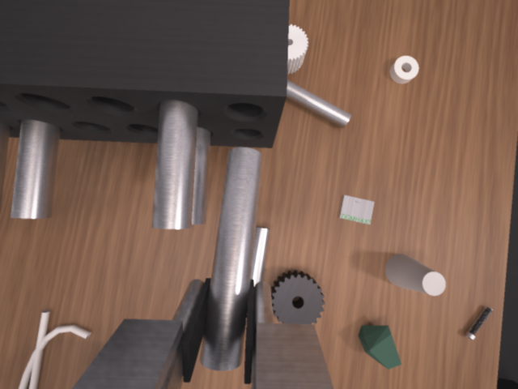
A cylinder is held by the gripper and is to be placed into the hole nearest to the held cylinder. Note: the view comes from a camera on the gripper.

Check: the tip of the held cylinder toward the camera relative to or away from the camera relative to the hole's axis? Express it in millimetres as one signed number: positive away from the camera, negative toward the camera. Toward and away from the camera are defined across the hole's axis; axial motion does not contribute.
+4.9

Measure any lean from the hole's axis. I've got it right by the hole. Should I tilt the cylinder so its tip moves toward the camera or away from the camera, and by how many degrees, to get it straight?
Tip toward the camera, 9°

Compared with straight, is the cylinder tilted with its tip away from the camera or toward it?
It's tilted with its tip away from the camera.

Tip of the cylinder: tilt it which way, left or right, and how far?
4° to the left

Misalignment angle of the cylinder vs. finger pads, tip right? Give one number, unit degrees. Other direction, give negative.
+4

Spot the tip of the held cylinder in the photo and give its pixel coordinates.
(245, 154)

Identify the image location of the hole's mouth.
(245, 113)

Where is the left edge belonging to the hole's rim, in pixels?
(226, 111)

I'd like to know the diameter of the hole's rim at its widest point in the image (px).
36

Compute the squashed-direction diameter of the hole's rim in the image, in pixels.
15

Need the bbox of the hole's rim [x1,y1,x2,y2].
[226, 104, 263, 120]

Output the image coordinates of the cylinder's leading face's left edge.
(228, 152)

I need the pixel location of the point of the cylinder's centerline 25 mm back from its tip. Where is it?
(239, 210)

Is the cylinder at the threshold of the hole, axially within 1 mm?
No

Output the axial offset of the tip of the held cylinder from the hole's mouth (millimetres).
16.7

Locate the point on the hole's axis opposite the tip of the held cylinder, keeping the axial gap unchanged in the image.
(243, 151)
